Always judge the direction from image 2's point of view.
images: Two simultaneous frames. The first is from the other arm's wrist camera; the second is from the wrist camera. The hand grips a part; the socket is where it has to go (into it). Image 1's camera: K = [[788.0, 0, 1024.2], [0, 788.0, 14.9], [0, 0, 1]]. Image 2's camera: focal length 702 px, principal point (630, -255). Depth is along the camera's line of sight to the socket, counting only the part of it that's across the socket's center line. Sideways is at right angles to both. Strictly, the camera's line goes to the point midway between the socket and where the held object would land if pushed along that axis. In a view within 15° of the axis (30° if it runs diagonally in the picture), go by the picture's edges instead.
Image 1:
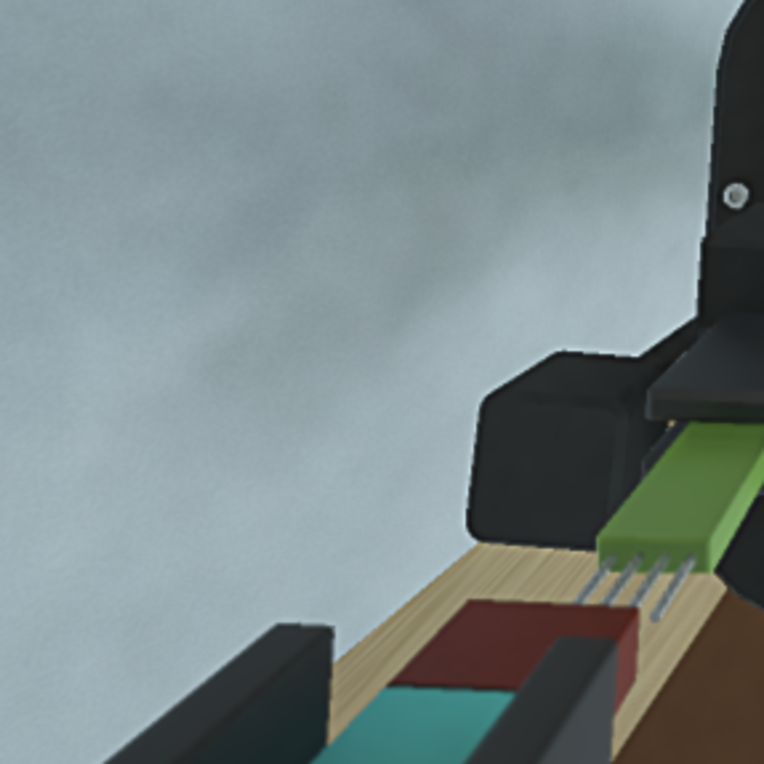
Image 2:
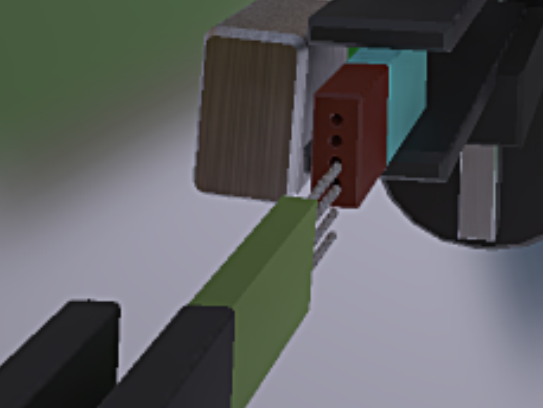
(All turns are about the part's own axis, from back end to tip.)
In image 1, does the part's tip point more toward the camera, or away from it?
Toward
